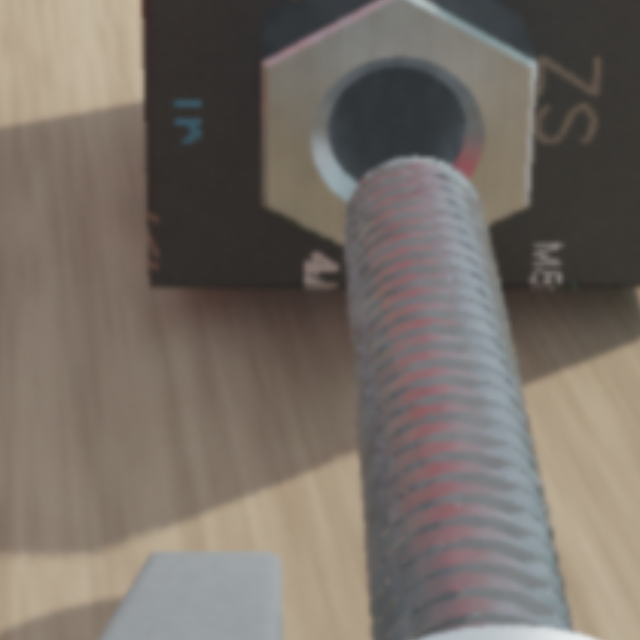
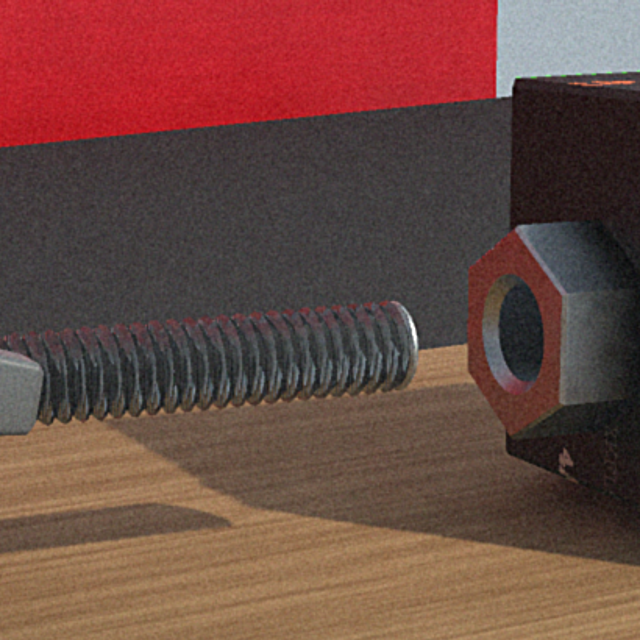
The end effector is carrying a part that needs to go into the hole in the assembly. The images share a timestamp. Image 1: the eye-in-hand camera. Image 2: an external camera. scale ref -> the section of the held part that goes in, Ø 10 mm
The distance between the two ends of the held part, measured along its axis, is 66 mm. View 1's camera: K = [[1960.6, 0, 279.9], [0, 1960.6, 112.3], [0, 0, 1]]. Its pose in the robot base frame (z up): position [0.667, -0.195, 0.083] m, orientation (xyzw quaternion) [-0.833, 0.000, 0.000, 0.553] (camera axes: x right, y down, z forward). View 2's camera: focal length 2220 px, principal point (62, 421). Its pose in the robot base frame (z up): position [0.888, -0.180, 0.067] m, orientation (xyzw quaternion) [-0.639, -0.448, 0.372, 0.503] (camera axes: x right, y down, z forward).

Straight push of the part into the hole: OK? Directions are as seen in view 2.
Yes. It's lined up and straight, so push it straight in.
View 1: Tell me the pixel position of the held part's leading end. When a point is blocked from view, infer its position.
(413, 217)
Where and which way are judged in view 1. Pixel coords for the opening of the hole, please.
(397, 137)
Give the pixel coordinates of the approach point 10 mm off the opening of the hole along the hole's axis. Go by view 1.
(405, 192)
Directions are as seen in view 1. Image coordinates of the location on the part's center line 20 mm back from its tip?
(433, 362)
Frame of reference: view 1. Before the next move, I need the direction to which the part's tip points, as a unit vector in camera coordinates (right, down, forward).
[0.00, -0.39, 0.92]
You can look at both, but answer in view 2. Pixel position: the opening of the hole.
(512, 334)
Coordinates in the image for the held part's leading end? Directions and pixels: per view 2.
(398, 345)
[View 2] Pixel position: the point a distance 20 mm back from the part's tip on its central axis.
(227, 361)
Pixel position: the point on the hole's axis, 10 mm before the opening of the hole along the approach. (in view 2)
(431, 341)
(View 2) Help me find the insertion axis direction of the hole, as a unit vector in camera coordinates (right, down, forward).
[0.95, -0.09, 0.31]
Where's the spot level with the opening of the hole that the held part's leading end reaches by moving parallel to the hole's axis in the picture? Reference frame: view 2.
(513, 334)
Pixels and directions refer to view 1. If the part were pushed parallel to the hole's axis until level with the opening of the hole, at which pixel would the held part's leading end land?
(401, 137)
